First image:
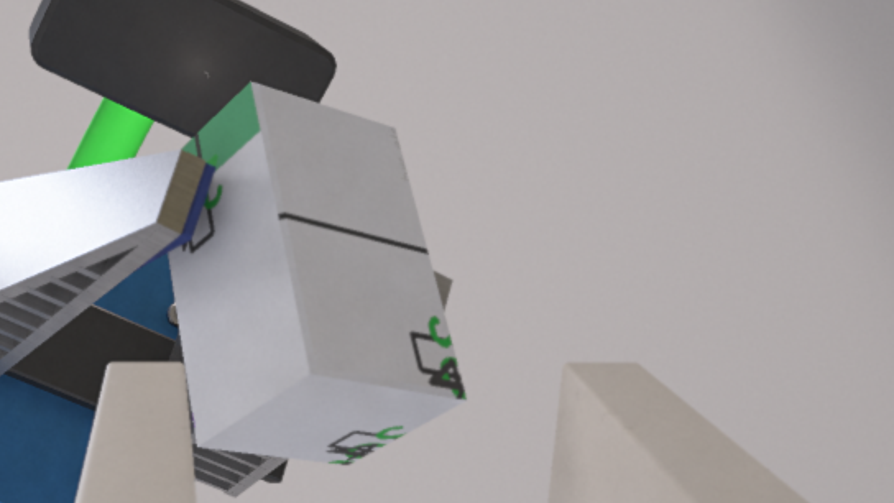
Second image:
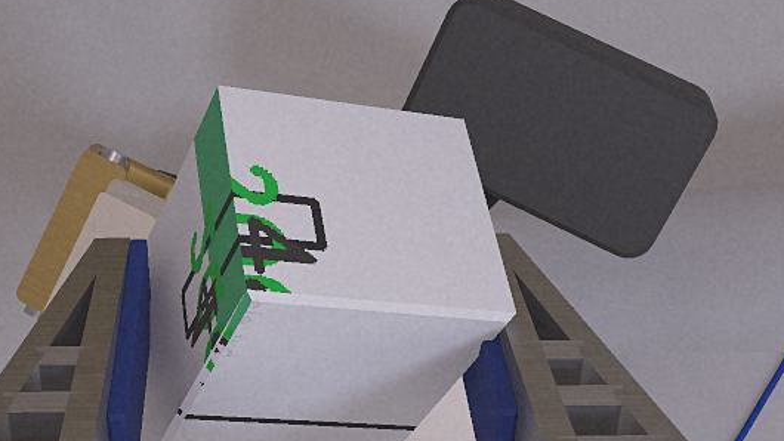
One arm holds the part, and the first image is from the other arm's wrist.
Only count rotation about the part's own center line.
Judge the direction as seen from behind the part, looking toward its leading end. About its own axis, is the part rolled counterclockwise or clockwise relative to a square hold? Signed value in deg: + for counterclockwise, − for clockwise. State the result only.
-19
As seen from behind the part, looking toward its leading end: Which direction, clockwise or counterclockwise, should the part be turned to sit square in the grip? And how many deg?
19° counterclockwise
